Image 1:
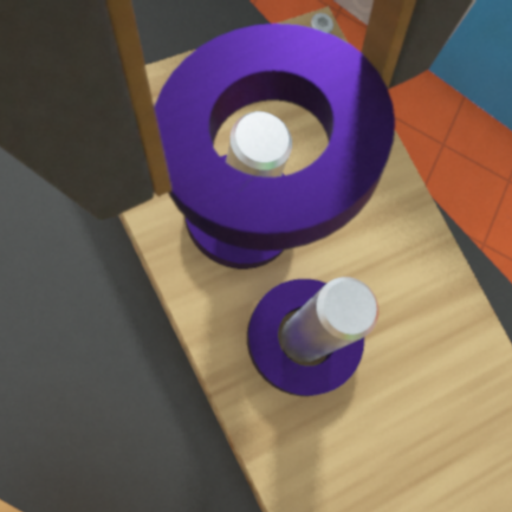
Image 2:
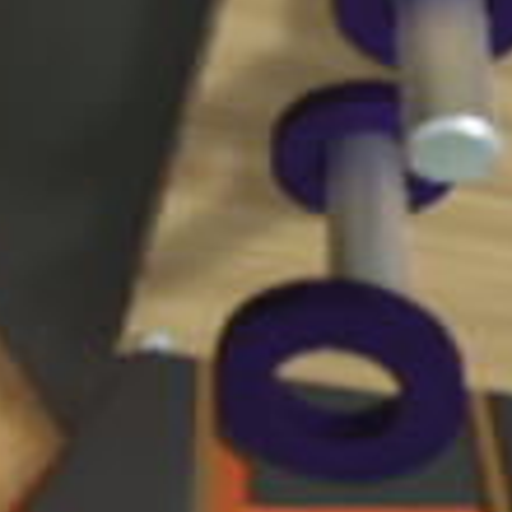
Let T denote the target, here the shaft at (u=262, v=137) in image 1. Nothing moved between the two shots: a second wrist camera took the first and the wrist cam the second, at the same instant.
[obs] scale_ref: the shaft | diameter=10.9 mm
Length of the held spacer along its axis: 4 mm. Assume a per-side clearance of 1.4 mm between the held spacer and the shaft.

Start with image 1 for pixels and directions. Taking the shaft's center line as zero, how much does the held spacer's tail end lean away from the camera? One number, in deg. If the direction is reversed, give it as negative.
2

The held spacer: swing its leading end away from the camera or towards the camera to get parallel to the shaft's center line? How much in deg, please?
Away, 2°

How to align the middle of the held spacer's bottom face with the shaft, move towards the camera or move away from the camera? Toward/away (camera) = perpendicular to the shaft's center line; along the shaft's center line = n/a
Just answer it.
Away

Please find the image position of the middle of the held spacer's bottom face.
(270, 149)

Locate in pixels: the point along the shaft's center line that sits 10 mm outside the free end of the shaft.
(274, 93)

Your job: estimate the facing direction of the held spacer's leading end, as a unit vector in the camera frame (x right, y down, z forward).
[0.06, 0.22, 0.97]

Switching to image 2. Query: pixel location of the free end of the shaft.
(452, 156)

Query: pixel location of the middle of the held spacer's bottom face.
(338, 366)

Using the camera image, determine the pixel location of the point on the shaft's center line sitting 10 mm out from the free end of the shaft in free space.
(459, 230)

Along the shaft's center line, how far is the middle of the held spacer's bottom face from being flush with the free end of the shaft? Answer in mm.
20 mm

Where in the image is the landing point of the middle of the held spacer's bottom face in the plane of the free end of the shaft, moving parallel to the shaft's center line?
(336, 212)

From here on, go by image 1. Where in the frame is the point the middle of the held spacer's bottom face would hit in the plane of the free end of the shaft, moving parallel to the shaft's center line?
(245, 225)
